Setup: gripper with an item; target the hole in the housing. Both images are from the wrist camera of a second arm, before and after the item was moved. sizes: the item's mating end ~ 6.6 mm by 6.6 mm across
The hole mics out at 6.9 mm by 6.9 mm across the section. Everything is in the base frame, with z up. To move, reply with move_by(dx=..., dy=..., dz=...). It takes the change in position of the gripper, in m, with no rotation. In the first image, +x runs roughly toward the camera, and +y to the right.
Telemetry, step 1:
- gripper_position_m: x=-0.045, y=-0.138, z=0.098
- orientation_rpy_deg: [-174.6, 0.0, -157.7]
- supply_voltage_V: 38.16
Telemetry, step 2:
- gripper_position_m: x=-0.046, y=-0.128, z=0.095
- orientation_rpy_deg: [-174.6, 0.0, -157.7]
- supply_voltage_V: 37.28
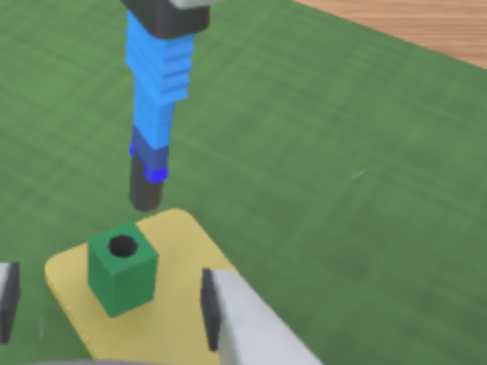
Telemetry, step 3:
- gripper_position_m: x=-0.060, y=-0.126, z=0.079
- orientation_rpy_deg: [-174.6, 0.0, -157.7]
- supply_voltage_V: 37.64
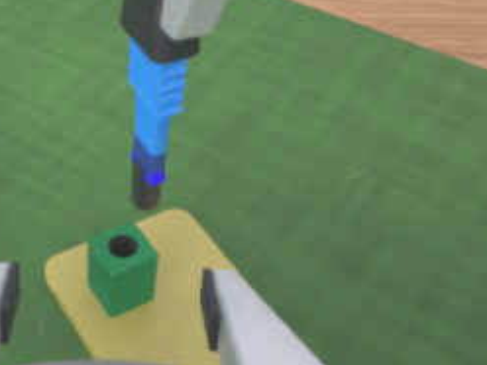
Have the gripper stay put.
move_by(dx=0.000, dy=0.000, dz=0.000)
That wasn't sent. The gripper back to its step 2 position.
move_by(dx=0.014, dy=-0.002, dz=0.016)
